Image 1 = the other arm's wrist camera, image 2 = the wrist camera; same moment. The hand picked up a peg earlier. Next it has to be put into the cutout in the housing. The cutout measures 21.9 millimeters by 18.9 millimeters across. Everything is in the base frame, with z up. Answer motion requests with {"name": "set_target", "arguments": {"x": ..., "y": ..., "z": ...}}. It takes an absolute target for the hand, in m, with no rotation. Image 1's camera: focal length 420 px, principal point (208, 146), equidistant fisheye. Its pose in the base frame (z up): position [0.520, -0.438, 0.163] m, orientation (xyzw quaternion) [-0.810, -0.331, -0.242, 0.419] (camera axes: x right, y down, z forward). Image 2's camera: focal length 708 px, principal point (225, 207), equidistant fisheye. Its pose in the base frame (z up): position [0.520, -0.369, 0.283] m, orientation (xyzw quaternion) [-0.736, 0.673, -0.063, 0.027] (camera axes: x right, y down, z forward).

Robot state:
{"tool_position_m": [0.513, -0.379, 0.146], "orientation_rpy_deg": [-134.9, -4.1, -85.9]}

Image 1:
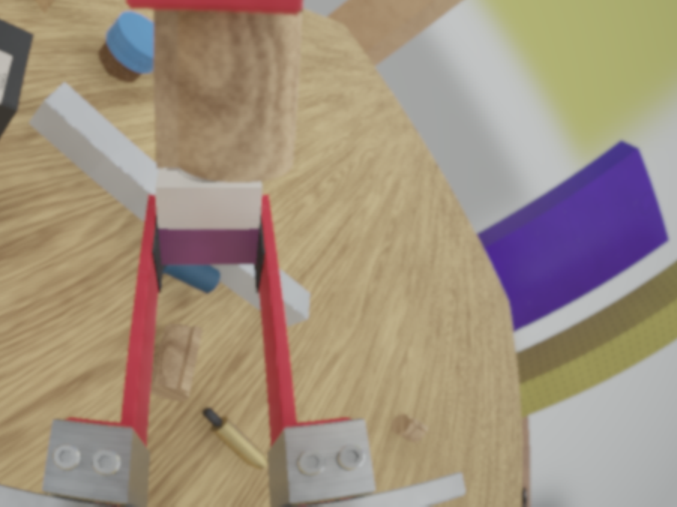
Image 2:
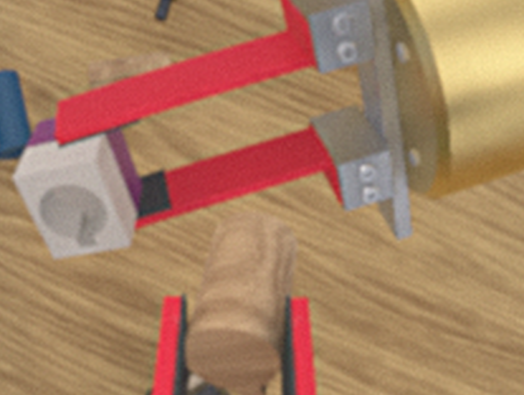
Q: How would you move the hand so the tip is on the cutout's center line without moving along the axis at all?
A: {"name": "set_target", "arguments": {"x": 0.499, "y": -0.333, "z": 0.131}}
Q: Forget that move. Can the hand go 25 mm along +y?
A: {"name": "set_target", "arguments": {"x": 0.513, "y": -0.354, "z": 0.146}}
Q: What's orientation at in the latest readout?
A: [-134.9, -4.1, -85.9]
